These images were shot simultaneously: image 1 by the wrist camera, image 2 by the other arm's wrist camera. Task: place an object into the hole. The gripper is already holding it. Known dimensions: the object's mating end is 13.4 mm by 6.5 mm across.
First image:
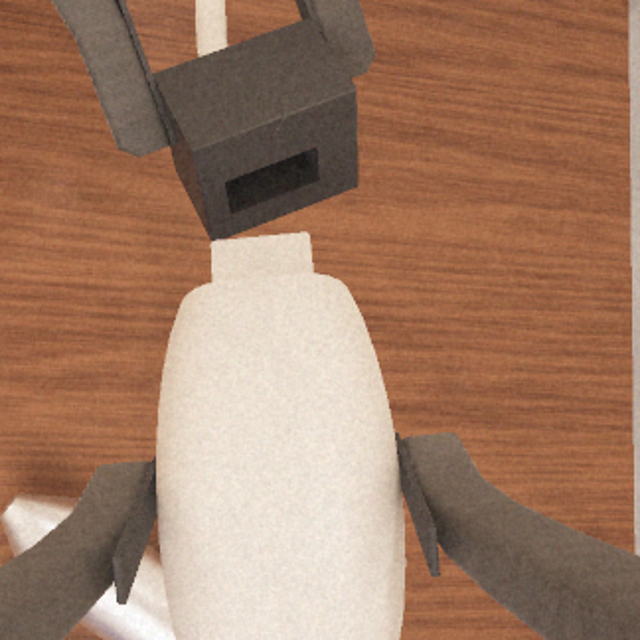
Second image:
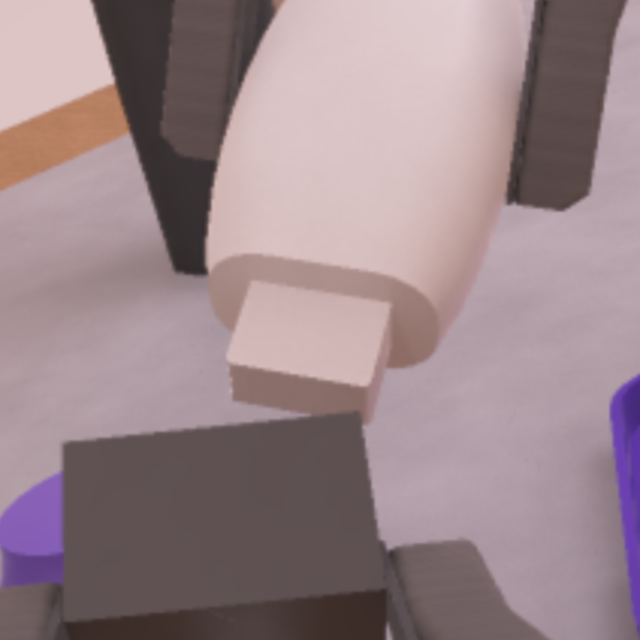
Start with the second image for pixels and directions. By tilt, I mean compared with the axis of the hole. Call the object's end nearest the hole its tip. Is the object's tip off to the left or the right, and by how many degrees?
The left, 20°
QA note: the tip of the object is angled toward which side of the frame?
Left
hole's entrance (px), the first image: (273, 181)
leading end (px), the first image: (261, 249)
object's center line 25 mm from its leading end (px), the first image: (273, 414)
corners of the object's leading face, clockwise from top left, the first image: (213, 240), (306, 231), (308, 257), (218, 266)
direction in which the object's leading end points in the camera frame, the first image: [-0.07, -0.83, 0.55]
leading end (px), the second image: (297, 394)
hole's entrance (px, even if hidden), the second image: (239, 497)
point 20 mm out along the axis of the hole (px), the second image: (222, 313)
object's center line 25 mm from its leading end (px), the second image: (357, 192)
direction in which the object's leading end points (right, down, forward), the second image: [-0.26, 0.77, -0.58]
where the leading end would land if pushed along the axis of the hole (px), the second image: (309, 491)
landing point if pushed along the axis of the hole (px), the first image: (234, 197)
